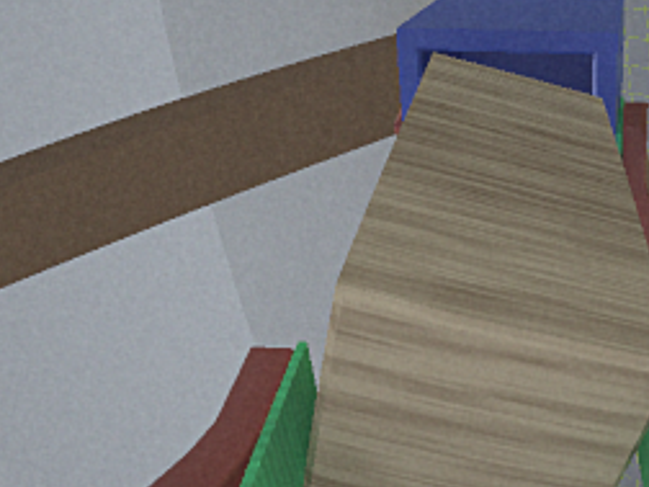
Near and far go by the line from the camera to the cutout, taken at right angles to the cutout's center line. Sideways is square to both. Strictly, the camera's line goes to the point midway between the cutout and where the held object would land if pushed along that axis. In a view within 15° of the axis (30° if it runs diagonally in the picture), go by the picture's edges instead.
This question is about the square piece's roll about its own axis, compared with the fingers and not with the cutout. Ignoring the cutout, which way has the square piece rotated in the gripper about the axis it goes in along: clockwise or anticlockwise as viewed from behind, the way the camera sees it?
clockwise
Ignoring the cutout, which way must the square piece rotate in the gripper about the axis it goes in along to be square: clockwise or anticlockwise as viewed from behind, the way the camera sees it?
anticlockwise
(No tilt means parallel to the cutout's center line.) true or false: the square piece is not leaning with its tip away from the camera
false
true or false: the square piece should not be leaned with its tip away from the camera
true
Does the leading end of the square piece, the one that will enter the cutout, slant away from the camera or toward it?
away
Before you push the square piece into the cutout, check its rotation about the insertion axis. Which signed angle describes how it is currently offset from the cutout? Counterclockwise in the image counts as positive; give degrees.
-16°
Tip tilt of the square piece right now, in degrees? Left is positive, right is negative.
+8°
